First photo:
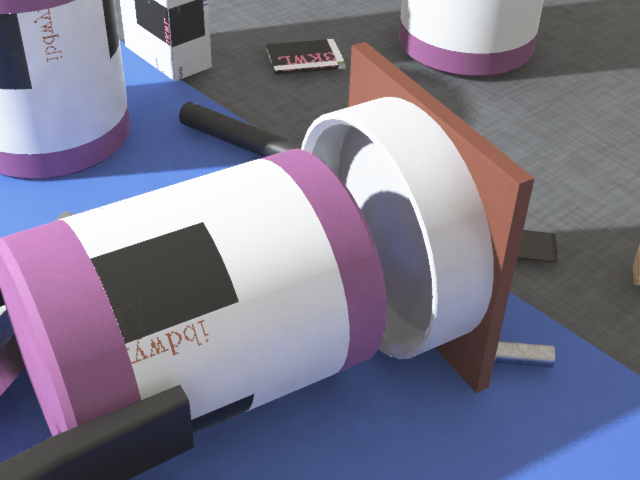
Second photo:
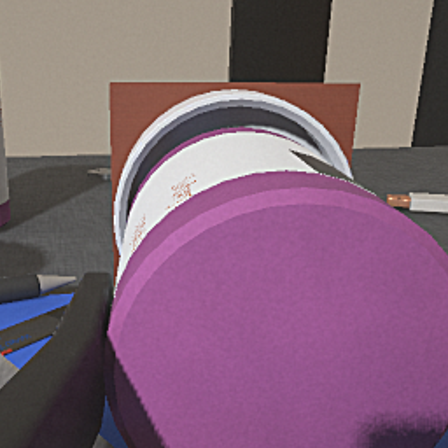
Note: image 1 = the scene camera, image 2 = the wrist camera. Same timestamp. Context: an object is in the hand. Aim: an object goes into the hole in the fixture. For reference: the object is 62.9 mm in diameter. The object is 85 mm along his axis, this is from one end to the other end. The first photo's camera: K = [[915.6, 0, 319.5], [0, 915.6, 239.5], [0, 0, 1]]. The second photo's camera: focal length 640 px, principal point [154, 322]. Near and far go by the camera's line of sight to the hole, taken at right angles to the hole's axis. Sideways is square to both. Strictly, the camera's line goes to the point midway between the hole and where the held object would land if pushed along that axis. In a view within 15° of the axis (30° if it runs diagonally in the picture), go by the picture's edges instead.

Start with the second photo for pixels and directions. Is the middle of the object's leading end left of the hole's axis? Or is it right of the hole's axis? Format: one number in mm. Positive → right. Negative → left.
-2.0
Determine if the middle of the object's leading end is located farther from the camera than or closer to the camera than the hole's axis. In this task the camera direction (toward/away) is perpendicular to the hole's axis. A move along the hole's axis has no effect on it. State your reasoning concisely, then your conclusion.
The second photo: leading end at [234, 239], hole at [234, 221]
The first photo: leading end at [329, 254], hole at [360, 238]
Let g be the gap along the axis, d the offset away from the second photo's camera, and s the offset to the right in the second photo
s ≈ -2.0 mm
In the second photo it looks 4.6 mm out along the axis: 0.27 g + 0.96 d + 0.02 s = 4.6
In the first photo it looks 9.7 mm out along the axis: 0.9 g + 0.16 d - 0.4 s = 9.7
Solving: g = 9.5 mm, d = 2.2 mm
Final answer: Farther
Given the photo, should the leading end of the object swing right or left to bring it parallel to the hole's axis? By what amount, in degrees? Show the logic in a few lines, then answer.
Leading end at [234, 239]
50 mm back along its center line: [259, 302]
If it were straight, that would be at [259, 302]
The difference has a component of 0.4 px right
At about 4.66 px/mm, that's 0.4 / 4.66 = 0.1 mm
Its tail end leans asin(0.1 / 50) = 0° that way
Final answer: 0°
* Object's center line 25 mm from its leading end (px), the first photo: [250, 283]
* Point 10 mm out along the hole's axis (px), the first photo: [329, 249]
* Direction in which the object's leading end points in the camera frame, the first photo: [0.86, -0.31, 0.40]
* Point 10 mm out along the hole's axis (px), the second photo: [238, 230]
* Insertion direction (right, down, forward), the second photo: [0.01, -0.39, 0.92]
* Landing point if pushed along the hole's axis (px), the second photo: [231, 230]
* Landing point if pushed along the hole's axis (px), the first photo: [357, 243]
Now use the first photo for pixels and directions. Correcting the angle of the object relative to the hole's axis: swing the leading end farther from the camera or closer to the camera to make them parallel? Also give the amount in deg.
0°
